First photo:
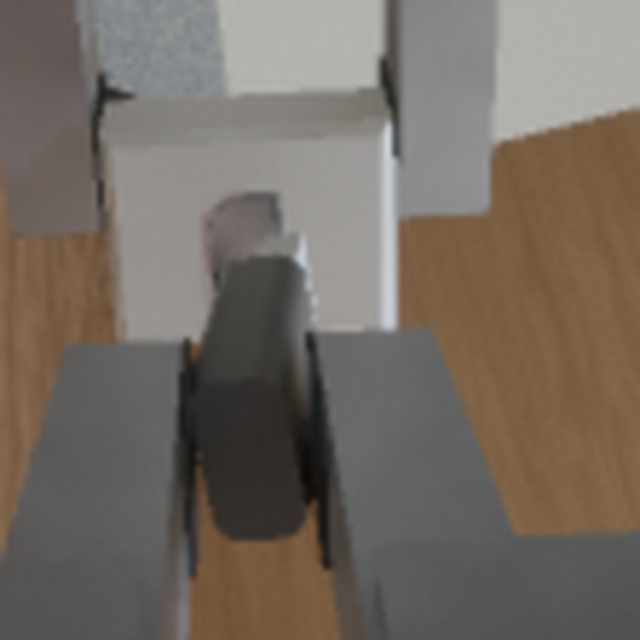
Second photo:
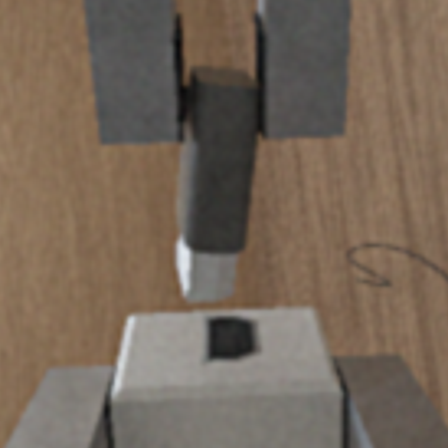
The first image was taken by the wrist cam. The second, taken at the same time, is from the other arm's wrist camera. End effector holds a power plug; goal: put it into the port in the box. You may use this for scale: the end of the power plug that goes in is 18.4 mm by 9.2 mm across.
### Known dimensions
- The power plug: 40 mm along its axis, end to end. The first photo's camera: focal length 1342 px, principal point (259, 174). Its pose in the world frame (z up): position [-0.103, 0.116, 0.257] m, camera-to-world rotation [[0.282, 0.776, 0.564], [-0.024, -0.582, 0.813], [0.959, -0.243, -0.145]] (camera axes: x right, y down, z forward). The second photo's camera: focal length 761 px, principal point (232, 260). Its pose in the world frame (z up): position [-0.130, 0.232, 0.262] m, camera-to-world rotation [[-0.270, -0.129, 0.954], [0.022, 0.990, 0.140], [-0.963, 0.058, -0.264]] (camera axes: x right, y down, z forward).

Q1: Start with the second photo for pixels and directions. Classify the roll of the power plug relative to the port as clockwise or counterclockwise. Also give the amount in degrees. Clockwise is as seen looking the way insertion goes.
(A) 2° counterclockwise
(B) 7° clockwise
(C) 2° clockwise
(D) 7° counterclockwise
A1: D
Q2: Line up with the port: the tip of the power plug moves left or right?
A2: Right
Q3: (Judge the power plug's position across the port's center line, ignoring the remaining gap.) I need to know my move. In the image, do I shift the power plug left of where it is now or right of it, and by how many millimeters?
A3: Right of it, 4.8 mm
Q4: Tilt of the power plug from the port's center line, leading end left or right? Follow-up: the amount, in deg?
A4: Left, 7°
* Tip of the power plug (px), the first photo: (279, 296)
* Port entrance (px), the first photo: (243, 259)
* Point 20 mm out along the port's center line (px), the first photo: (246, 325)
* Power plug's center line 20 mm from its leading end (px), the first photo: (265, 370)
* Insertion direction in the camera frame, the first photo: [-0.03, -0.37, 0.93]
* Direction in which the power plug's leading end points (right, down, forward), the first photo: [0.10, -0.37, 0.92]
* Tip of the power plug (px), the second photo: (204, 281)
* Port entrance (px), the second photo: (230, 336)
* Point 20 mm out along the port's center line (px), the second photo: (227, 244)
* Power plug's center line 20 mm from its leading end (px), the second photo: (213, 184)
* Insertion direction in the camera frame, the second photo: [0.03, 0.93, 0.37]
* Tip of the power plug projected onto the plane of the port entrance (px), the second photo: (207, 337)
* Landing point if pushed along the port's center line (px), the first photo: (275, 257)
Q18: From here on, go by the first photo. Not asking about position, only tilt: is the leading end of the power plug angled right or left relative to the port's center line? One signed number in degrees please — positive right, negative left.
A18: +7
